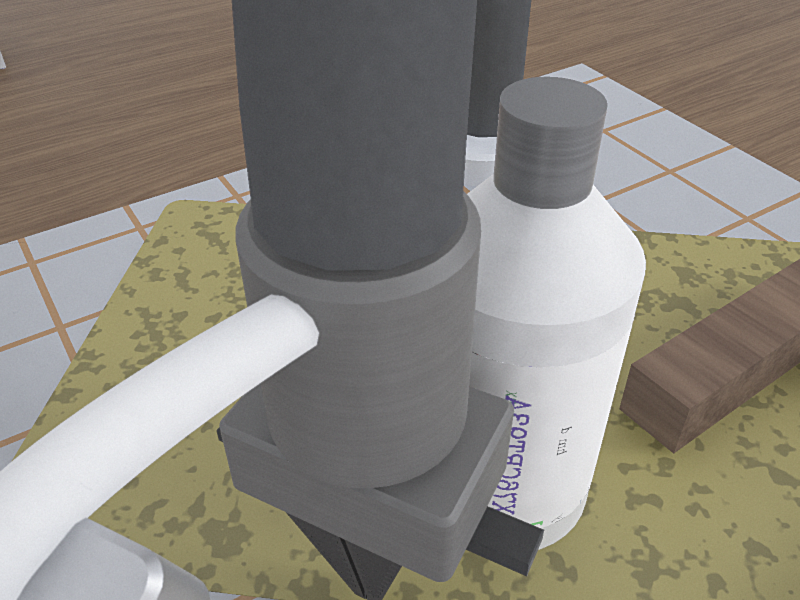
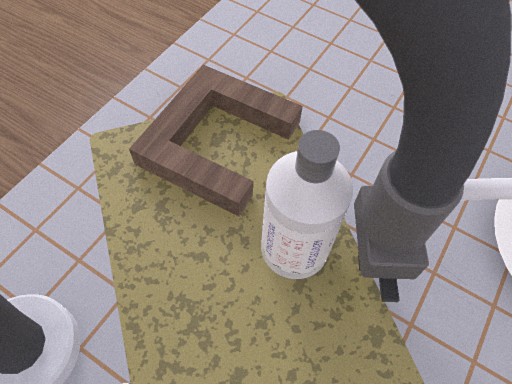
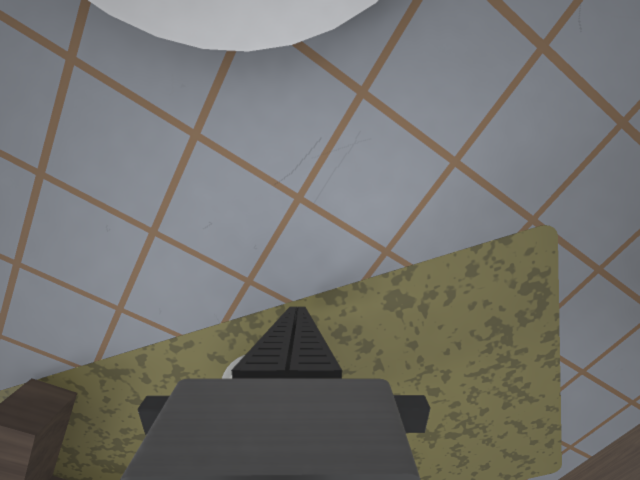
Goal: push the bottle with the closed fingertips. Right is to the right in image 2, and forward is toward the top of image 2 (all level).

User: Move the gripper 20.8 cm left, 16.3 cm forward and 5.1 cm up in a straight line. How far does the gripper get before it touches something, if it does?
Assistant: About 1.2 cm
